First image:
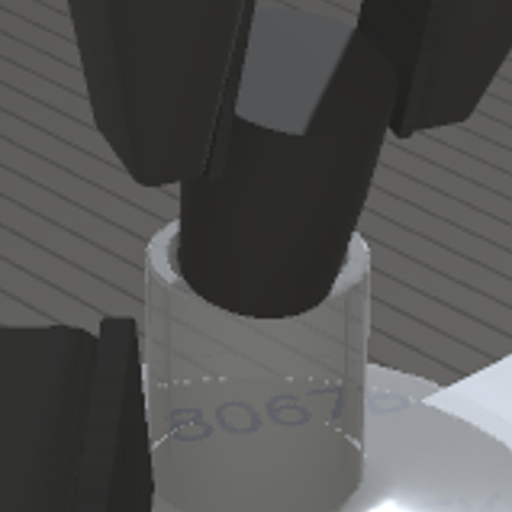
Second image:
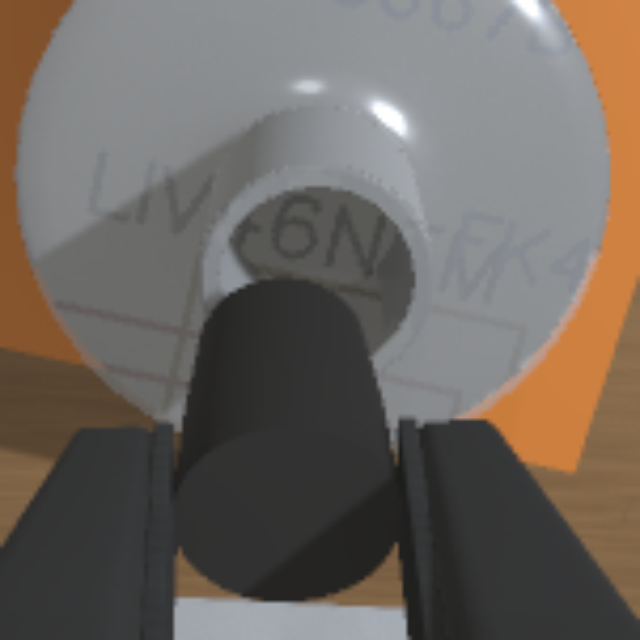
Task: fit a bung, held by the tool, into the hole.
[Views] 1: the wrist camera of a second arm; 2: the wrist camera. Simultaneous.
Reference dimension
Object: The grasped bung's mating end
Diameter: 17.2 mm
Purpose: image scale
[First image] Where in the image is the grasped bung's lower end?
(256, 265)
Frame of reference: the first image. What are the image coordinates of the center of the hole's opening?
(258, 252)
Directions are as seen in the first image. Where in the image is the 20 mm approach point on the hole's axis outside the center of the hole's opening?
(259, 62)
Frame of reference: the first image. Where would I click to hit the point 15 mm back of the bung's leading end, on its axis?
(282, 141)
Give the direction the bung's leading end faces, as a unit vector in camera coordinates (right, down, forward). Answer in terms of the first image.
[-0.23, 0.75, 0.62]
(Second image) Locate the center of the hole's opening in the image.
(316, 281)
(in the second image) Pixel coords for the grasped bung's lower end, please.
(281, 347)
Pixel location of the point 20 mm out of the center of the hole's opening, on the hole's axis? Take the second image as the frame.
(319, 361)
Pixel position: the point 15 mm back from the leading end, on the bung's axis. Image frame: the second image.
(285, 452)
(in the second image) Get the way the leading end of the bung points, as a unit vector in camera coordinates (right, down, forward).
[-0.05, -0.59, 0.80]
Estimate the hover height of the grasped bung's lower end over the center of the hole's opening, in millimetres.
2.1 mm
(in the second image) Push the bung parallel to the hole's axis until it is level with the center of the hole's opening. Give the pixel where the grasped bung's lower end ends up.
(282, 339)
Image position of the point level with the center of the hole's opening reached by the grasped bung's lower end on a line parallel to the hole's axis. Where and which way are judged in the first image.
(256, 284)
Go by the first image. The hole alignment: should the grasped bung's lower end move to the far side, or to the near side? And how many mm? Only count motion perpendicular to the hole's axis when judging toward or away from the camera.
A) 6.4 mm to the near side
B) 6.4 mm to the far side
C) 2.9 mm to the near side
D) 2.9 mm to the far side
B
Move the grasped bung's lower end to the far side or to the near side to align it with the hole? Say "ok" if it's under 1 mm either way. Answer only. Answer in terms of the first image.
Far side
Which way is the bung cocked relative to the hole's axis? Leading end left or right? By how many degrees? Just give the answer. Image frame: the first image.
Left, 9°
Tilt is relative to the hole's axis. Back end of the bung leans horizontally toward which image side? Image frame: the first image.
Right
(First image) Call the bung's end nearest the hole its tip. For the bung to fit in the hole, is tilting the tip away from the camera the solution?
No
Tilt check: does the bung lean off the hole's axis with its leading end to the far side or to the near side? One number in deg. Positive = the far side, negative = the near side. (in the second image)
-15
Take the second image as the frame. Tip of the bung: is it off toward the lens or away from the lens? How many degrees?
Toward the lens, 15°
